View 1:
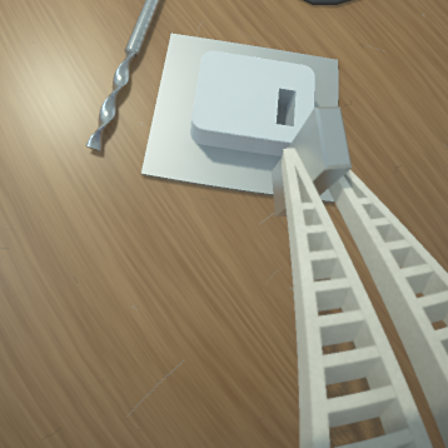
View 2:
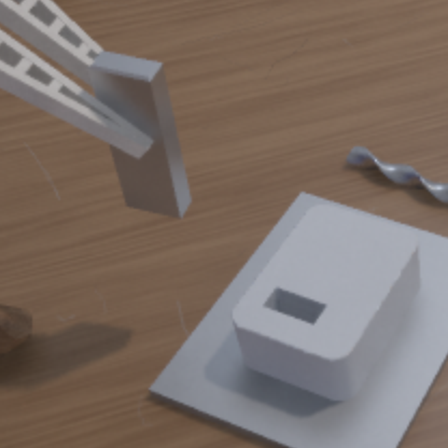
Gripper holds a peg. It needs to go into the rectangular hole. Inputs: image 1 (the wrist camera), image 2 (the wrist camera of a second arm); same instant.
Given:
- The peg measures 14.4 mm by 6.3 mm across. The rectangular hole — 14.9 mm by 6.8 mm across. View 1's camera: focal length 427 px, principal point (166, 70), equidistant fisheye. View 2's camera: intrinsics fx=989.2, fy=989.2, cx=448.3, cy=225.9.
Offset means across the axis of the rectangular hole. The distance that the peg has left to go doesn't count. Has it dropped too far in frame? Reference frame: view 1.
Yes

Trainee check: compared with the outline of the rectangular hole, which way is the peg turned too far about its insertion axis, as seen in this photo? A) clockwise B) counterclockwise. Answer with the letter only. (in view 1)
B

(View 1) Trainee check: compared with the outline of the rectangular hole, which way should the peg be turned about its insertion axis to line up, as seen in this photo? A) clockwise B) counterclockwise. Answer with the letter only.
A

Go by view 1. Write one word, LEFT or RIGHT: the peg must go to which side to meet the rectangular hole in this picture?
RIGHT

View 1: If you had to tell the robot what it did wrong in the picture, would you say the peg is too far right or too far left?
I'd say it's too far left.

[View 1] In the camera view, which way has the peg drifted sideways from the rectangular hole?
To the left

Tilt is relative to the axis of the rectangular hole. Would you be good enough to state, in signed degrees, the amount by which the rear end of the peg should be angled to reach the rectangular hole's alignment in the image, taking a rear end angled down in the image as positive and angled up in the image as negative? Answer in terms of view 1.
+5°

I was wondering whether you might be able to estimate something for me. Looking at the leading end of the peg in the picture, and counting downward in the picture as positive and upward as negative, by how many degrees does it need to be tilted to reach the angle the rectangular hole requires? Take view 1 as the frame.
-5°

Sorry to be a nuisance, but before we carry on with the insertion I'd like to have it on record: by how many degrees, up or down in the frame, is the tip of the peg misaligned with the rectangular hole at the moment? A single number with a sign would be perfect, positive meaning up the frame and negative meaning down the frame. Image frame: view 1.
-5°
